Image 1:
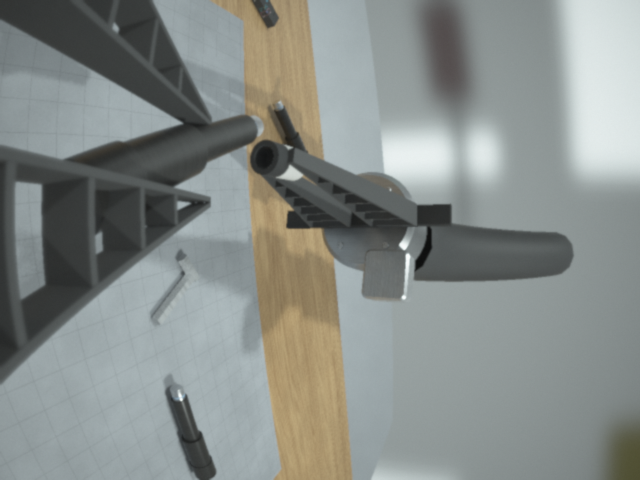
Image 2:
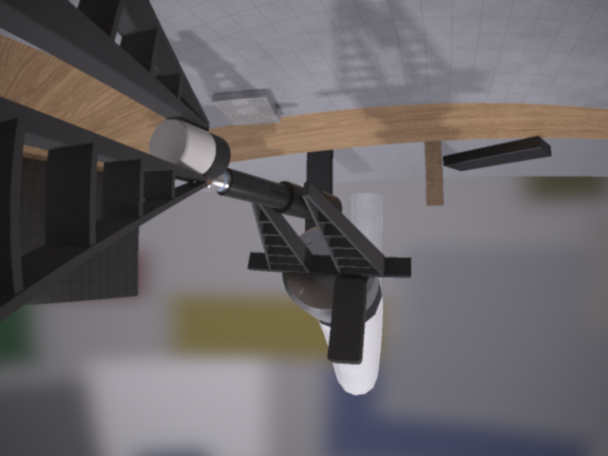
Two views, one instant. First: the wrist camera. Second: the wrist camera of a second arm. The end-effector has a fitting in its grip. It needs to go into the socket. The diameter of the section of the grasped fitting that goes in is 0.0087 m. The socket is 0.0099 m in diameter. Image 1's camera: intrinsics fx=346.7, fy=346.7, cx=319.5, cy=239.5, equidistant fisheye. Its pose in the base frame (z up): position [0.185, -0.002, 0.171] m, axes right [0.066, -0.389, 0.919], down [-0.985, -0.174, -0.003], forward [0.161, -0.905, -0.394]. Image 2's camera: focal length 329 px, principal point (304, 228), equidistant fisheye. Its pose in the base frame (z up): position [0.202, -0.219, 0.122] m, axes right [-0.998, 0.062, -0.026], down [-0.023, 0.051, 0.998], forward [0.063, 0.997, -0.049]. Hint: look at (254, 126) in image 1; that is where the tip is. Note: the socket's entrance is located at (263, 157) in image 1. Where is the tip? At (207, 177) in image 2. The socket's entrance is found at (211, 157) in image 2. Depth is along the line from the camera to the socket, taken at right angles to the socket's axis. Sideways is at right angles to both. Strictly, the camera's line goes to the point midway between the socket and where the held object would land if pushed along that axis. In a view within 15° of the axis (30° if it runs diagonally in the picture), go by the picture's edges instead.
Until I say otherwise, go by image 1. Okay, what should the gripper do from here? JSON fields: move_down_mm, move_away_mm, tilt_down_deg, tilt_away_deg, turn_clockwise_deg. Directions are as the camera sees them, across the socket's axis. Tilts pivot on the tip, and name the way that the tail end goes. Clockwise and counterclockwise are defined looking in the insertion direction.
{"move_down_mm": 10.8, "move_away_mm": 0.8, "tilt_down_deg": -18, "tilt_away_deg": 17, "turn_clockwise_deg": 0}
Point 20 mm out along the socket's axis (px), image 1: (231, 149)
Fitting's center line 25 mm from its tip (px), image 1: (218, 138)
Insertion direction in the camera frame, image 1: [0.47, -0.05, 0.88]
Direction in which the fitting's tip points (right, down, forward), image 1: [0.30, -0.44, 0.85]
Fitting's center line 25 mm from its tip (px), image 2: (254, 189)
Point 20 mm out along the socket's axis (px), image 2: (238, 165)
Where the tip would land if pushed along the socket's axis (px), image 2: (188, 173)
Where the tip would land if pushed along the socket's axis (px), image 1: (273, 133)
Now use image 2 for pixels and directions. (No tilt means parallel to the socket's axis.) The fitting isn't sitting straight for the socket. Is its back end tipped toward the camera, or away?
Toward
